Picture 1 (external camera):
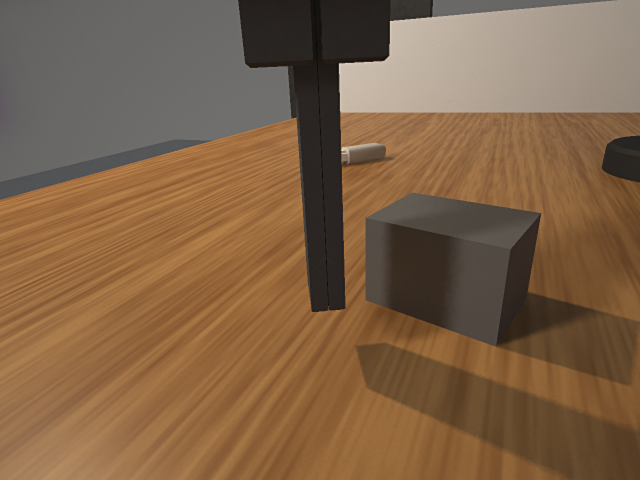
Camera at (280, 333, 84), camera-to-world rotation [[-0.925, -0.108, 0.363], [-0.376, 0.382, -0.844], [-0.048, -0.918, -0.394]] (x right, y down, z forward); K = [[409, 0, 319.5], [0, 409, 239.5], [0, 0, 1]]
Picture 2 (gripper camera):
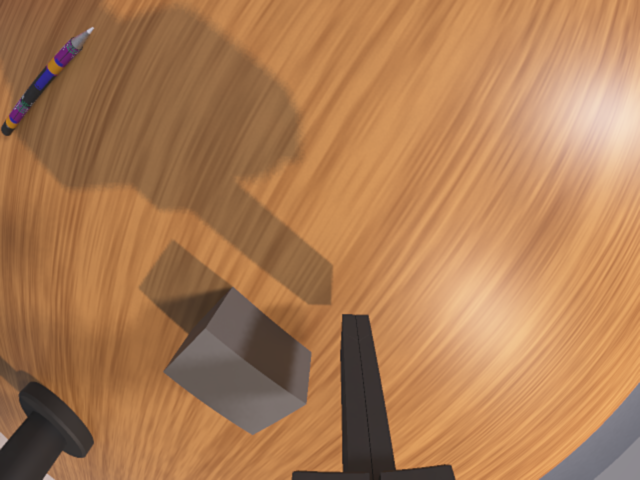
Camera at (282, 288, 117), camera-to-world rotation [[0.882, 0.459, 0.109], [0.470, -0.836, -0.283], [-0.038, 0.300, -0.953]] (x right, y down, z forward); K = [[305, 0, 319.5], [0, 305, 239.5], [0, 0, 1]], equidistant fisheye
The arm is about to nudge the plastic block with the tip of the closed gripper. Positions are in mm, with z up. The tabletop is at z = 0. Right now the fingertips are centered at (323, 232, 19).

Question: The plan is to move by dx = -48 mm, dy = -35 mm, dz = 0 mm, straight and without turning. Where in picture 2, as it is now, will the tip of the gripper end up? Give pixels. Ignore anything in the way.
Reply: (212, 343)

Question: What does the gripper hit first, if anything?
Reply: The plastic block
